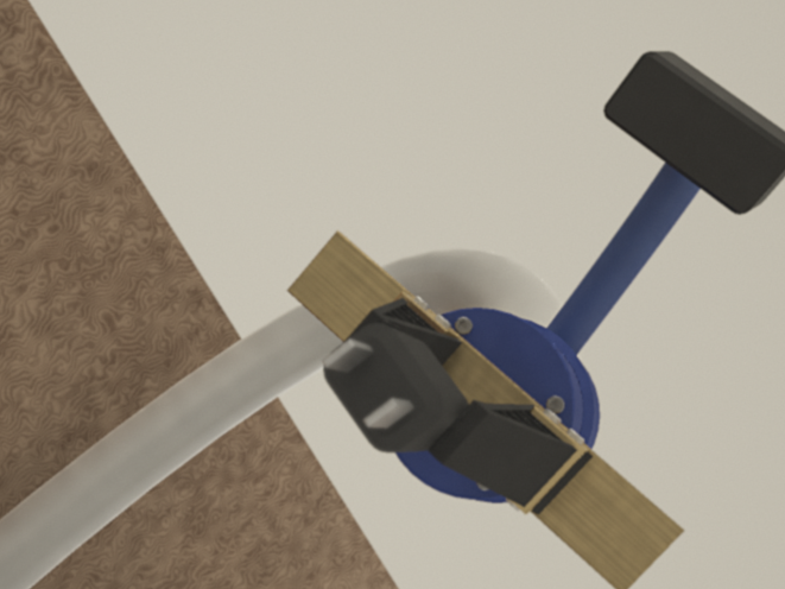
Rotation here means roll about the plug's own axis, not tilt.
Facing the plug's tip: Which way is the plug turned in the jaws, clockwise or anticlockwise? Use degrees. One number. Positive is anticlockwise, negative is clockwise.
-12
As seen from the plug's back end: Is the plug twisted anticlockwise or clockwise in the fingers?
Anticlockwise
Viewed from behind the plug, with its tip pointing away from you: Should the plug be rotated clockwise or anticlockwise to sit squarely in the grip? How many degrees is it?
12 degrees clockwise
